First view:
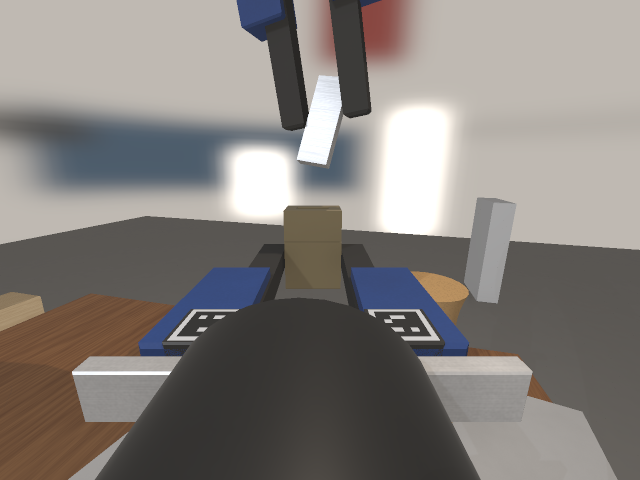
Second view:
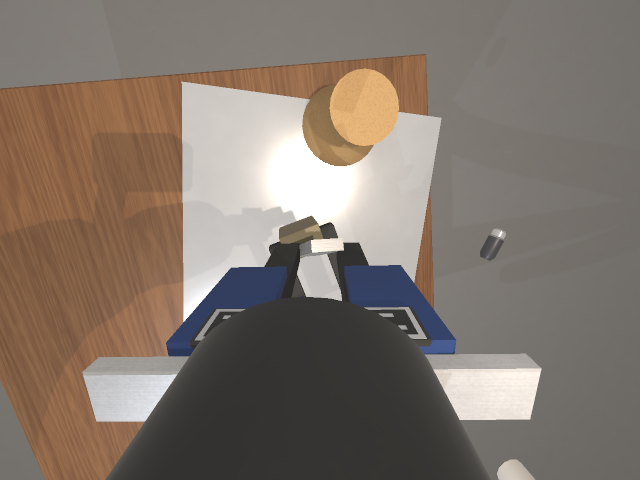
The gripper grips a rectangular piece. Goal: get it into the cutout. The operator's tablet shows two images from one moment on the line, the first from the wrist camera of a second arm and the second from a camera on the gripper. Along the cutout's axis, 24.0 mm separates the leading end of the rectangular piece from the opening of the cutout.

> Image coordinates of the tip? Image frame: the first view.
(312, 164)

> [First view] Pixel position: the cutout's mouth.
(313, 207)

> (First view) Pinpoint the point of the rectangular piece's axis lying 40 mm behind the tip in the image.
(331, 94)

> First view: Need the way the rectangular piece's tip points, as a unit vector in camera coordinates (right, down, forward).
[-0.26, 0.97, -0.01]

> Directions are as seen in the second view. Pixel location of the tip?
(306, 251)

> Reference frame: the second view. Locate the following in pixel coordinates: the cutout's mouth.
(303, 243)

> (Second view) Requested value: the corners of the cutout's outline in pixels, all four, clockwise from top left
(291, 243), (312, 235), (315, 243), (294, 251)

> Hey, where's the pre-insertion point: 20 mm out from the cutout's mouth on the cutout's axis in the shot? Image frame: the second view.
(305, 250)

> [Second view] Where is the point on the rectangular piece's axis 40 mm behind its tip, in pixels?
(323, 246)

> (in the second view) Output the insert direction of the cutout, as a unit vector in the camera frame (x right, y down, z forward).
[-0.13, -0.22, 0.97]

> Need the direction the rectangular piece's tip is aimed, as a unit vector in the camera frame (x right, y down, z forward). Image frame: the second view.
[-0.28, 0.11, 0.95]

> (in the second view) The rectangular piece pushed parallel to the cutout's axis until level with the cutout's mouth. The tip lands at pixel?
(303, 243)

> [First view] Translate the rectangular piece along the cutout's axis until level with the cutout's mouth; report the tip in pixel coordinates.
(313, 207)

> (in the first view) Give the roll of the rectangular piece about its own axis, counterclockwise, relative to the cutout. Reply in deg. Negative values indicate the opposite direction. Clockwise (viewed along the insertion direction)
-19

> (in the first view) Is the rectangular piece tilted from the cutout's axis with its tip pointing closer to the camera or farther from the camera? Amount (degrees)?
Closer, 14°

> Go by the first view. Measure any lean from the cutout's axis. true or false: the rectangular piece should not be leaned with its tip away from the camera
false

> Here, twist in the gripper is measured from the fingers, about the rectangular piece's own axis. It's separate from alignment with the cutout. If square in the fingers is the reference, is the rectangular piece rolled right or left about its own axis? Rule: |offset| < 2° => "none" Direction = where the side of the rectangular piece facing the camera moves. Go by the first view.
Right

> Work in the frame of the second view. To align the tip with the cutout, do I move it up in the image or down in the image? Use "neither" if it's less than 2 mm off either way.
neither
